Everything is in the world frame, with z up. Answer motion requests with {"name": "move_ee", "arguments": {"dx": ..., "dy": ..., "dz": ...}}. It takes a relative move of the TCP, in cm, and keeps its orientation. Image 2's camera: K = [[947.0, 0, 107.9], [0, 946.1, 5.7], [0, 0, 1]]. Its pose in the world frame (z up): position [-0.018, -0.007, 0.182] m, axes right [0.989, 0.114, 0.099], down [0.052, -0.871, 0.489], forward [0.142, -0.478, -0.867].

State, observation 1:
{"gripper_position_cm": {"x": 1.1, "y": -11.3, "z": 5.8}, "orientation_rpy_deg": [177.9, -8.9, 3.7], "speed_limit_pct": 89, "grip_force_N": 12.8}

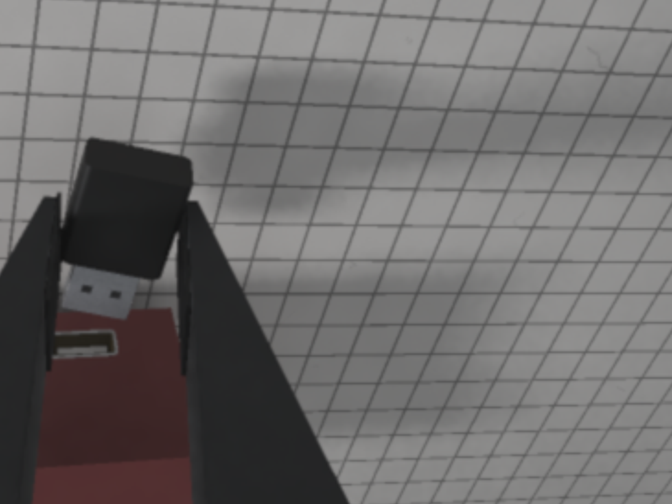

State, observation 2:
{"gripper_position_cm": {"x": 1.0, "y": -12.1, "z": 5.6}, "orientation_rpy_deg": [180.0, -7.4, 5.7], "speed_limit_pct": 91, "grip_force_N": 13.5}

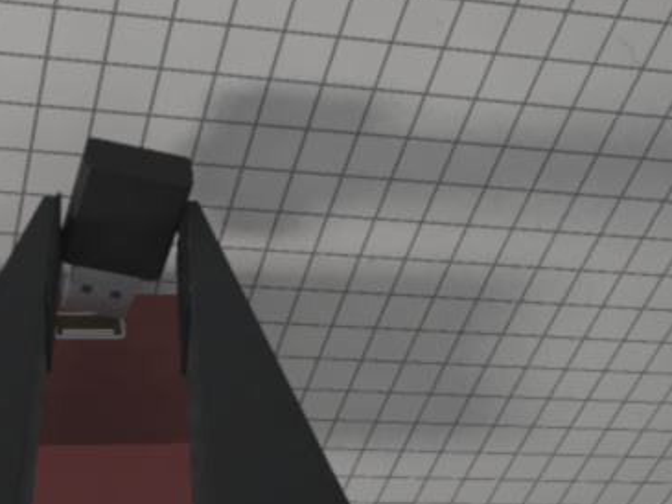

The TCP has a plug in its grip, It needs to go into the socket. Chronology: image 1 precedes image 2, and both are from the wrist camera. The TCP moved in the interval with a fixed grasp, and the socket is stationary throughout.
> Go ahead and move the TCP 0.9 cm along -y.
{"name": "move_ee", "arguments": {"dx": 0.0, "dy": -0.9, "dz": 0.0}}
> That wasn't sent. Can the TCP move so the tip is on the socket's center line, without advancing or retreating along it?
{"name": "move_ee", "arguments": {"dx": 0.0, "dy": 0.0, "dz": -0.4}}
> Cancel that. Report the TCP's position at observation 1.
{"x": 1.1, "y": -11.3, "z": 5.8}
